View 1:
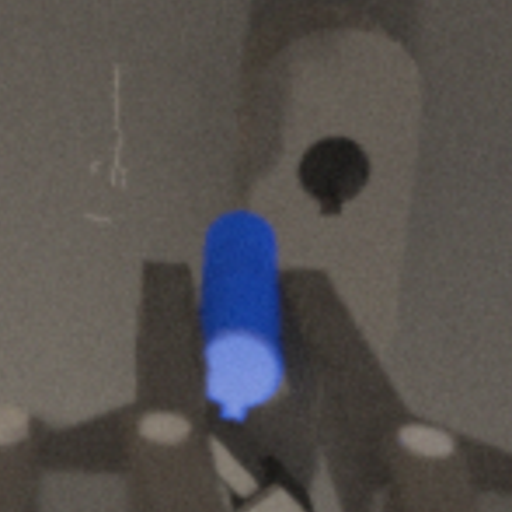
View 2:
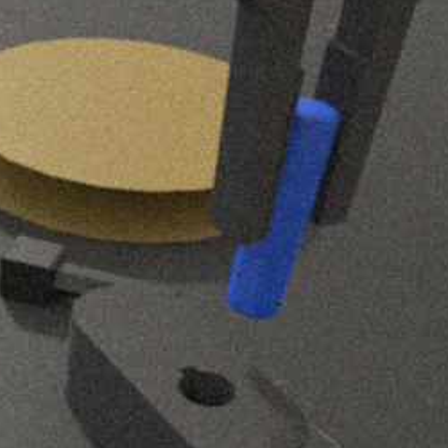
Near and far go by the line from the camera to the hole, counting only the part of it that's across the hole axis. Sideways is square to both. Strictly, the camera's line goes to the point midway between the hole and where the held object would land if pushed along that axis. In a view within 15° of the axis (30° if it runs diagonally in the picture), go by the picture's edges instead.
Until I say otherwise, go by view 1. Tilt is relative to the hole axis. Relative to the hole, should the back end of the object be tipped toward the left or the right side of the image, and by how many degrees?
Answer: Toward the right side, 7 degrees
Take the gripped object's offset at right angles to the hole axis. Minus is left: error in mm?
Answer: -16.9 mm
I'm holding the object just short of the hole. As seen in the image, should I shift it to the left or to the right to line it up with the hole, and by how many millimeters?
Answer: To the right, 16.9 mm
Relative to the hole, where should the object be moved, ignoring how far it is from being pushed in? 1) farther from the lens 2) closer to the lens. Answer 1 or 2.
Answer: 2
